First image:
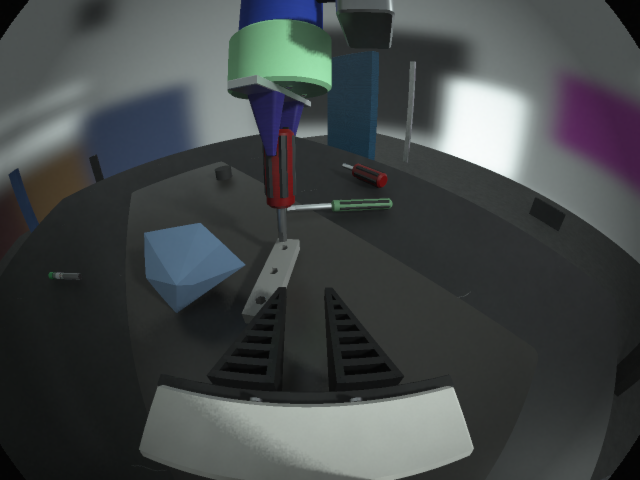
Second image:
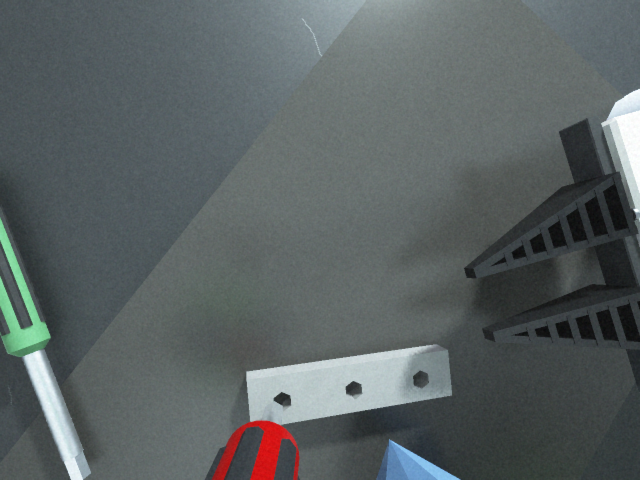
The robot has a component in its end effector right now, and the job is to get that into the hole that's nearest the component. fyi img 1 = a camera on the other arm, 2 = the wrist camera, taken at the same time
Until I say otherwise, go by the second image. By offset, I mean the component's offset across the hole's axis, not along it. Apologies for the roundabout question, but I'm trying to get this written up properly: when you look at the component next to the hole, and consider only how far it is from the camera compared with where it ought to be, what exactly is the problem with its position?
It's too far from the camera

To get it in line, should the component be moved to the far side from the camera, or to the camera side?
To the camera side, 0.7 mm.

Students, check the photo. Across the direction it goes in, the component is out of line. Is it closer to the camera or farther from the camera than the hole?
Farther

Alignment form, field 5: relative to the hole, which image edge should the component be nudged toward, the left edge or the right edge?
Right edge

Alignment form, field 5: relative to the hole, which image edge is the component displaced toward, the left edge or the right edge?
Left edge

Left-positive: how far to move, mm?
-3.9 mm

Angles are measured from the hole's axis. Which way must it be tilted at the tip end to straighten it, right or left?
left

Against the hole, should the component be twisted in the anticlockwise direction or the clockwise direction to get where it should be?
anticlockwise

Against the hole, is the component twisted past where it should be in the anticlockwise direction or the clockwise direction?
clockwise
